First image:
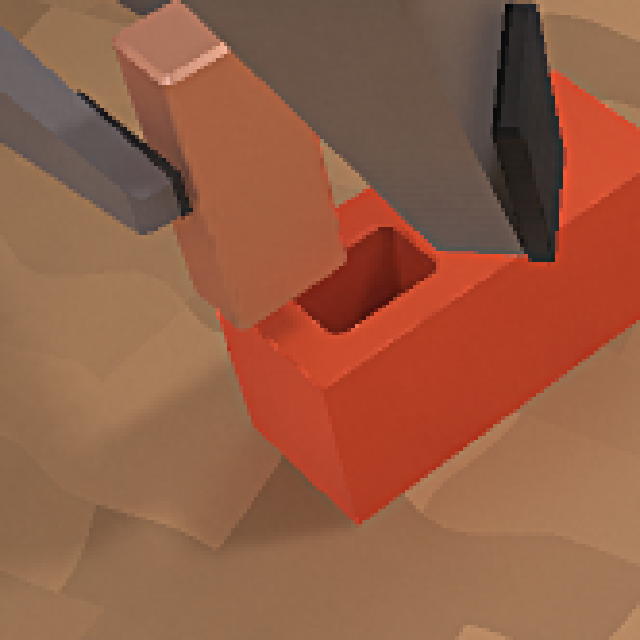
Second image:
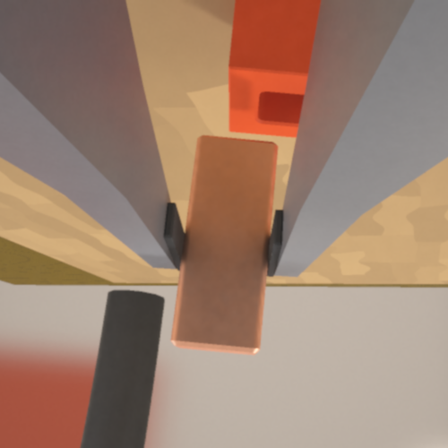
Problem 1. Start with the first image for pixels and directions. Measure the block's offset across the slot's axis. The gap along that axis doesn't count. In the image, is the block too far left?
Yes

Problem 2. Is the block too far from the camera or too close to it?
Too close to the camera, by 7 mm.

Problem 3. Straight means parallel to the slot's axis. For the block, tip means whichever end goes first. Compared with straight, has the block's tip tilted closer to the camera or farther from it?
Farther from the camera.

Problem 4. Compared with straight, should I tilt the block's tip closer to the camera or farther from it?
Closer to the camera.
